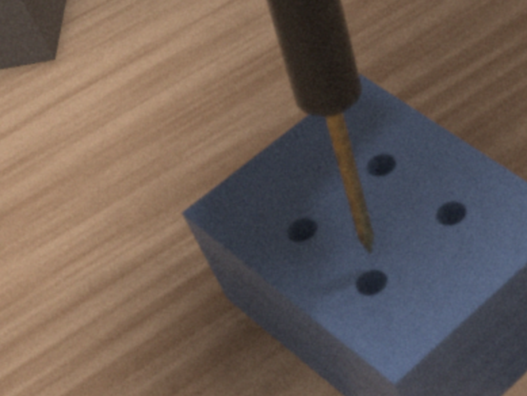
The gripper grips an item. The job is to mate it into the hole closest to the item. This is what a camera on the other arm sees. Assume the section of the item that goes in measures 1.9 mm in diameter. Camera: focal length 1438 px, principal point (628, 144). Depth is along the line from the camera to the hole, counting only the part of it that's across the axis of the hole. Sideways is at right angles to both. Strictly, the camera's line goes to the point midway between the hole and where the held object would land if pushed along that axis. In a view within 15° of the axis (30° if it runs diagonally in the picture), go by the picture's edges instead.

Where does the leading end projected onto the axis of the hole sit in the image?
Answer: (365, 267)
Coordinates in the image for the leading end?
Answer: (370, 253)
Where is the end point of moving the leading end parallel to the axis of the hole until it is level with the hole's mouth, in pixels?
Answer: (376, 267)
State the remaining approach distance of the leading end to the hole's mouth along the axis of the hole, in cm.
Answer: 0.29 cm
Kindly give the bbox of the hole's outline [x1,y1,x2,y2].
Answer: [355, 269, 387, 295]
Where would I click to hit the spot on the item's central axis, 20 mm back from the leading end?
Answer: (337, 128)
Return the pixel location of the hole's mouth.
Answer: (371, 282)
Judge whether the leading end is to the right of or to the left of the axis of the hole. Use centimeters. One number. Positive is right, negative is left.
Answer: 0.11
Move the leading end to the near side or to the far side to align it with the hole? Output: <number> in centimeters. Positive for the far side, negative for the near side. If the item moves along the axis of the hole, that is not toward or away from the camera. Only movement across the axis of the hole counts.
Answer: -0.19
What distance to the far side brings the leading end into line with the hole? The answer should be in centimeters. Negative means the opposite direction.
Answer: -0.19
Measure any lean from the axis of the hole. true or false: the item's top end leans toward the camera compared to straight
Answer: false
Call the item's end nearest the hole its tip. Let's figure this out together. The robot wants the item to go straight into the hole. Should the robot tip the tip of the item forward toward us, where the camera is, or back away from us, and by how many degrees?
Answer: Back away from us, 3 degrees.
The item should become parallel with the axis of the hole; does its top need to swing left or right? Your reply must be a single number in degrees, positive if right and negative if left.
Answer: -5
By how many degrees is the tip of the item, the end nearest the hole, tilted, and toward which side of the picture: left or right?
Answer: 5° to the left
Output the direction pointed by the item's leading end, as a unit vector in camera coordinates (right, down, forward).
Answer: [0.05, 0.72, 0.69]
